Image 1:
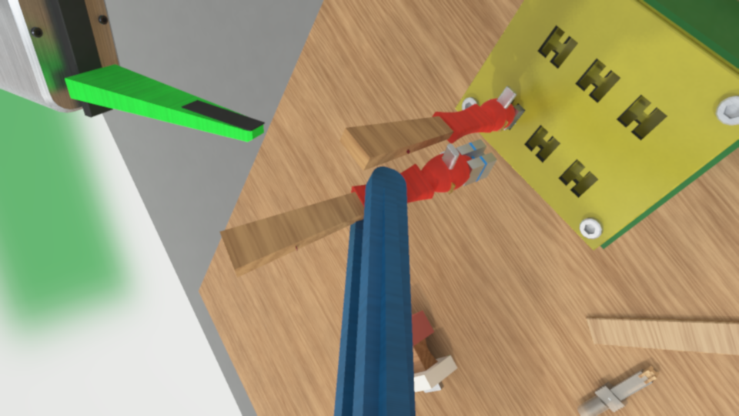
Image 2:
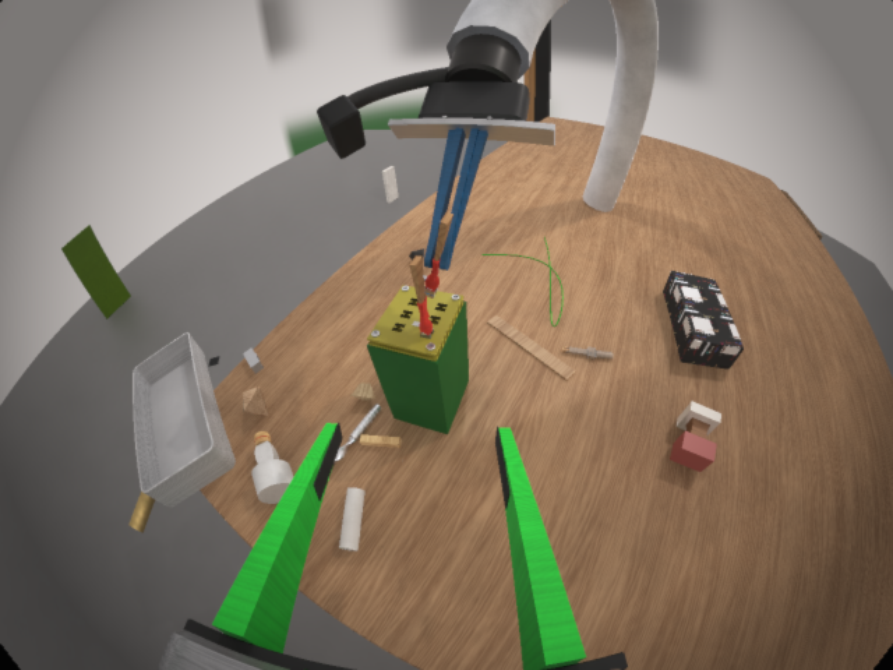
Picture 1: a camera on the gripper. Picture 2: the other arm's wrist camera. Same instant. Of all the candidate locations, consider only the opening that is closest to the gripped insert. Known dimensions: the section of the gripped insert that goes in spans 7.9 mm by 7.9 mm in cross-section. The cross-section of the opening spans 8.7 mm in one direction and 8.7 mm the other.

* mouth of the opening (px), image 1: (541, 143)
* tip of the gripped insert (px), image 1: (484, 158)
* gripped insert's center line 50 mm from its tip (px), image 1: (320, 219)
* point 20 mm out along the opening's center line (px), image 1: (507, 156)
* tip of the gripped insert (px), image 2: (429, 293)
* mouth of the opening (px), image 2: (434, 320)
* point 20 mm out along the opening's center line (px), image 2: (431, 301)
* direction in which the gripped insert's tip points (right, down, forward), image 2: [-0.17, 0.52, 0.84]
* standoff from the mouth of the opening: 29.2 mm
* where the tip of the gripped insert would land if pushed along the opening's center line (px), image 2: (433, 321)
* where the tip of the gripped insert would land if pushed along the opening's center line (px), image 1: (537, 140)
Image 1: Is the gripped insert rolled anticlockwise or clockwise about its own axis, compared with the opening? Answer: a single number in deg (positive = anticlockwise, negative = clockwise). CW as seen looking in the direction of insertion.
0
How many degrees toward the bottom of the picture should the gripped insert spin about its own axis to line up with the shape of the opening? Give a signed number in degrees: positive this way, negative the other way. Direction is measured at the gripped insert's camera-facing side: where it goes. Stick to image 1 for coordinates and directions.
0
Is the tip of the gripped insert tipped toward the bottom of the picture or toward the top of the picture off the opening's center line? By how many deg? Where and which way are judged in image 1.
up, 1°
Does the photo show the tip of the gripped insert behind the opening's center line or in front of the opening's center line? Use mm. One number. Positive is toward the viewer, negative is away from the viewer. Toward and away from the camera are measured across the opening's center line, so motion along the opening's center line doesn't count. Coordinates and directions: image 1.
-1.1
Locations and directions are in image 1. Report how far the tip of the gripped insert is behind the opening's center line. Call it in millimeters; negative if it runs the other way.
1.1
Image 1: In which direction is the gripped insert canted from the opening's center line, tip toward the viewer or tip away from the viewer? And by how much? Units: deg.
toward, 19°
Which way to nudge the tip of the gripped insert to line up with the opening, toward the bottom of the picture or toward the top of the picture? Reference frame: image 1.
down
